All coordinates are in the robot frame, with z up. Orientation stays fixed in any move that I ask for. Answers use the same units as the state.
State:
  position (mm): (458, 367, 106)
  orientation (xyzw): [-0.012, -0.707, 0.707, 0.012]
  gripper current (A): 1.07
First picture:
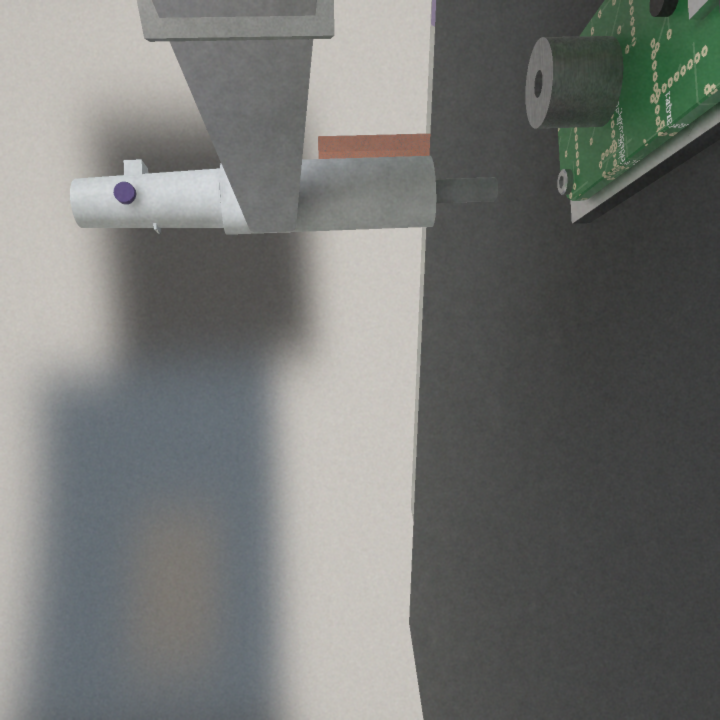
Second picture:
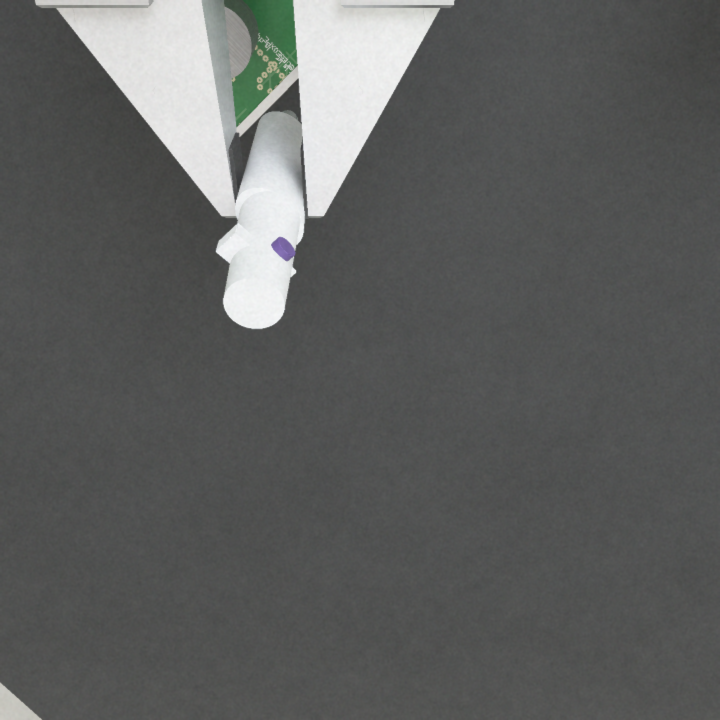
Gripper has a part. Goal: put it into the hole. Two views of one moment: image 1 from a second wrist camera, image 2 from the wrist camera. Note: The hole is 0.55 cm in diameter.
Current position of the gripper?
(458, 367, 106)
